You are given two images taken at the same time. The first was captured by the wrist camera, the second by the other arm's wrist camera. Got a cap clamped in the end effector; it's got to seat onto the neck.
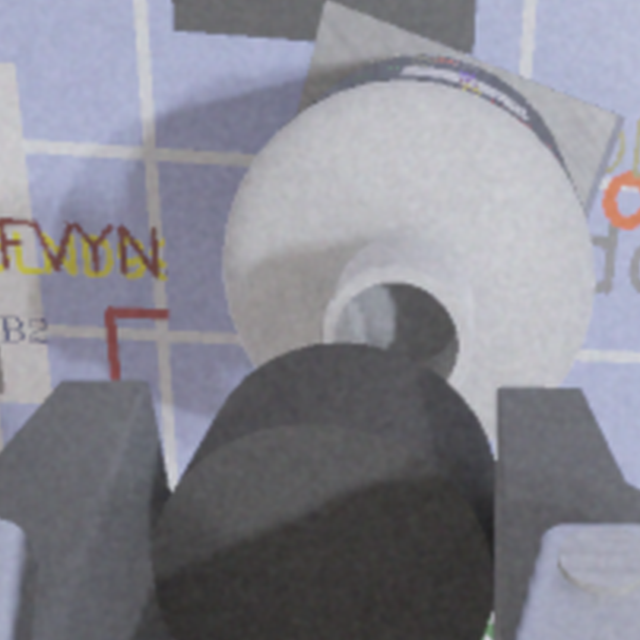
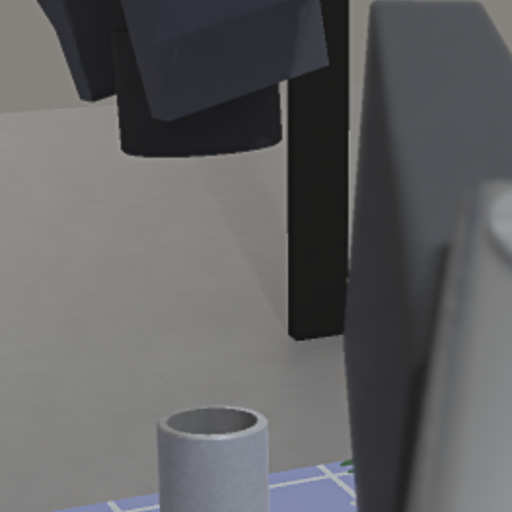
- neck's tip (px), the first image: x=396, y=344
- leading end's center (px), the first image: x=352, y=482
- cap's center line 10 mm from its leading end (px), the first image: x=335, y=544
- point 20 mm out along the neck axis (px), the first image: x=381, y=408
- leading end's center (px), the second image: x=202, y=146
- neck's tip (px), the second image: x=212, y=421
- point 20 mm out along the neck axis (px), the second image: x=208, y=275
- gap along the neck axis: 36.9 mm
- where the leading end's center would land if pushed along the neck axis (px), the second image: x=209, y=419
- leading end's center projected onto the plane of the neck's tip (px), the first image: x=387, y=344
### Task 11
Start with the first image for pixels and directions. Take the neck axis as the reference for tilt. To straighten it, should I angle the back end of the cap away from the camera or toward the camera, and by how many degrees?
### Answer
Toward the camera, 2.7 degrees
